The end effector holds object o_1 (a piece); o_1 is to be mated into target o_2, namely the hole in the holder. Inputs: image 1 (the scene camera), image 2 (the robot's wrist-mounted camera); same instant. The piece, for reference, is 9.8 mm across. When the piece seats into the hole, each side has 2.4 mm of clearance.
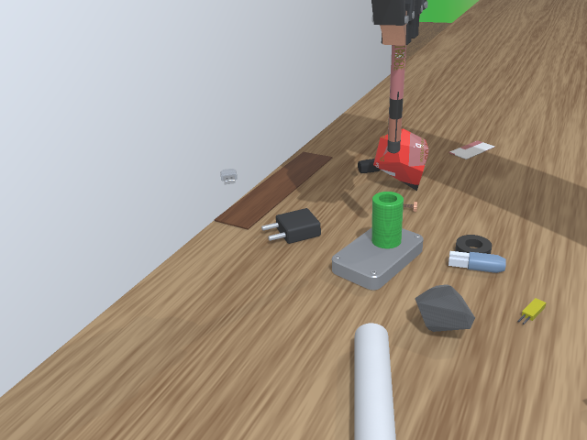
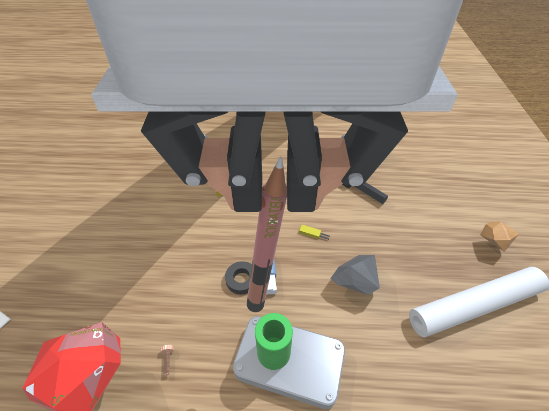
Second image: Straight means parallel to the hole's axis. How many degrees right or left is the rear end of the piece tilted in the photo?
7° right.
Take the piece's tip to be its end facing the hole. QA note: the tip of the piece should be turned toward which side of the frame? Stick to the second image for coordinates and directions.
Right
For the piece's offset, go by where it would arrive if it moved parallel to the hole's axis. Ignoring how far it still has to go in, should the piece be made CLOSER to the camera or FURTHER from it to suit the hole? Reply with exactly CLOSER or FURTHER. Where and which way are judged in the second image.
CLOSER
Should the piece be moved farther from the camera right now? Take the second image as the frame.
No
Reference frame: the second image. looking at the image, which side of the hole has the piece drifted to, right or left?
left
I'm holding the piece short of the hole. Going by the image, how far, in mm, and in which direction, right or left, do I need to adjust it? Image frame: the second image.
10 mm, right
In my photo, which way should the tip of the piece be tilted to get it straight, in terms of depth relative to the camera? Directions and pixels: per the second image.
Away from the camera
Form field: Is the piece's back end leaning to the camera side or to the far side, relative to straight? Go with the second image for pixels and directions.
The back end leans 2° to the far side.
